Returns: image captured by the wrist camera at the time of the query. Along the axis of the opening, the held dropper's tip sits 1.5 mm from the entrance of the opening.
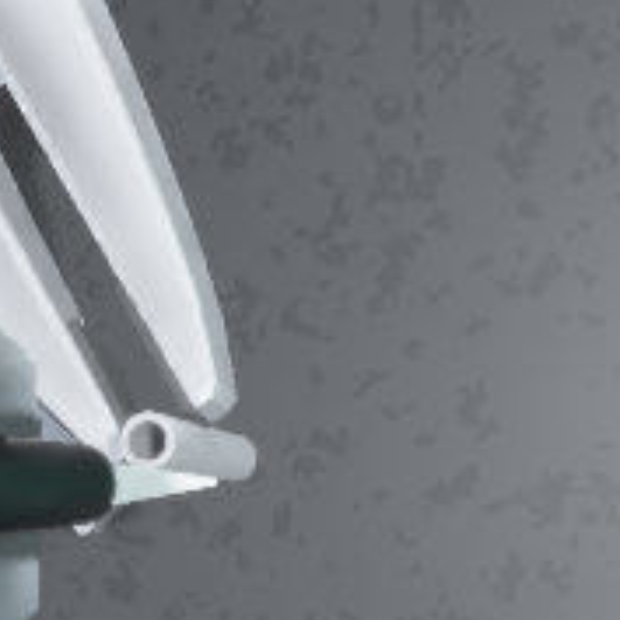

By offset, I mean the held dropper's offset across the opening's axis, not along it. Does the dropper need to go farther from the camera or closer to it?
Farther from the camera, by 12 mm.
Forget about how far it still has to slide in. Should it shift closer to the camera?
No
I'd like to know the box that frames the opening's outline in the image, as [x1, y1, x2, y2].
[128, 420, 166, 461]
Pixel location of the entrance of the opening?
(147, 440)
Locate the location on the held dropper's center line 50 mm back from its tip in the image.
(75, 484)
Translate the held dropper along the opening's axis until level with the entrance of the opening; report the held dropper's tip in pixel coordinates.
(215, 482)
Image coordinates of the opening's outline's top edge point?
(150, 420)
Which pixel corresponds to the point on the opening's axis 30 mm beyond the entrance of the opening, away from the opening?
(70, 425)
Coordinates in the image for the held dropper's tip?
(212, 482)
